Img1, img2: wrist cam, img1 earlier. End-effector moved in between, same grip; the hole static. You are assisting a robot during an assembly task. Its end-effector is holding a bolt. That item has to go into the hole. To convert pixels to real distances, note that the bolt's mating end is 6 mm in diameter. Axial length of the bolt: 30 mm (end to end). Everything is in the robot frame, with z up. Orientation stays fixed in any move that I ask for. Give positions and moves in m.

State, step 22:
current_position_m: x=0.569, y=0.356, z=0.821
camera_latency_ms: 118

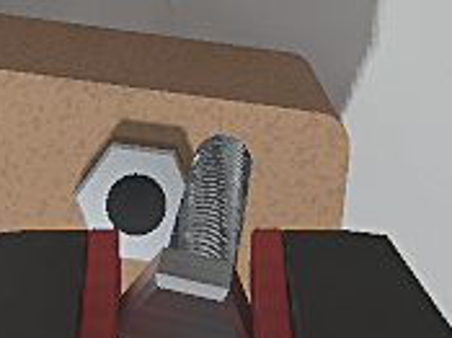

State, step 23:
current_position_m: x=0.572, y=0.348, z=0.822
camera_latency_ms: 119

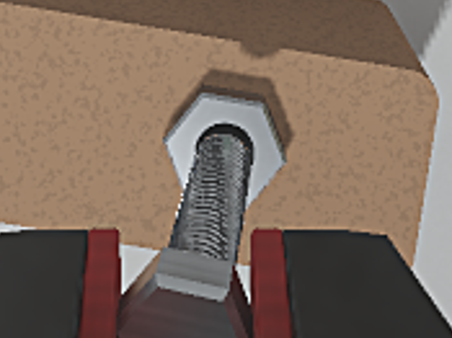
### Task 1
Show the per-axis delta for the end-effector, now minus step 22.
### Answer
x=0.003, y=-0.008, z=0.001
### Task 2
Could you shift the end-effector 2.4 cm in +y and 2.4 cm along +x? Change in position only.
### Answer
x=0.024, y=0.024, z=0.000
